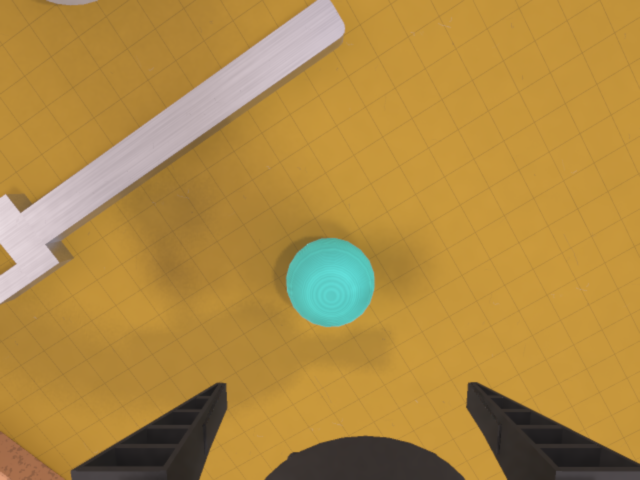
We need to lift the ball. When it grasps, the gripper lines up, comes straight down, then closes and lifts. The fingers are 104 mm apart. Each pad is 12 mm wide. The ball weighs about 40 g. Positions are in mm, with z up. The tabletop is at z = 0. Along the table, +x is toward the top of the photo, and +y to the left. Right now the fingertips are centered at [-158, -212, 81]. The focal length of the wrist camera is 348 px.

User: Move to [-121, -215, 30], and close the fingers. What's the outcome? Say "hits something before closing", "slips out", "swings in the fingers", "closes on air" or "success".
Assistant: success
